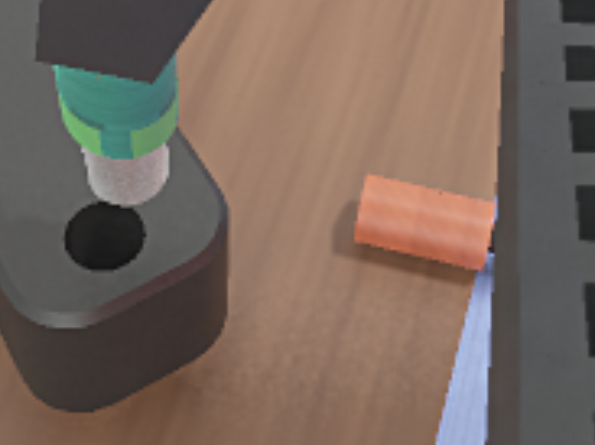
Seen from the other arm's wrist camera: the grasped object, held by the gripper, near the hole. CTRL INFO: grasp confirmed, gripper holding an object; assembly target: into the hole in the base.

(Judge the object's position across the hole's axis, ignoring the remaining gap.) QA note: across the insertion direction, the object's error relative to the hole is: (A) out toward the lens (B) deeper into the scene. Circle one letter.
A

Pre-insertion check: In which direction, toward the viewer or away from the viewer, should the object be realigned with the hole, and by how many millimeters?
Away from the viewer, 1.6 mm

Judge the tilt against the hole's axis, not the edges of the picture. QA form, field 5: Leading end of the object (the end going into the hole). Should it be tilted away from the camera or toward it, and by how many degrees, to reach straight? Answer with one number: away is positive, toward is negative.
-3°

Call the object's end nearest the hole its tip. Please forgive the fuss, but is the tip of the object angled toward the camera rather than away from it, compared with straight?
No

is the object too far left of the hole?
no
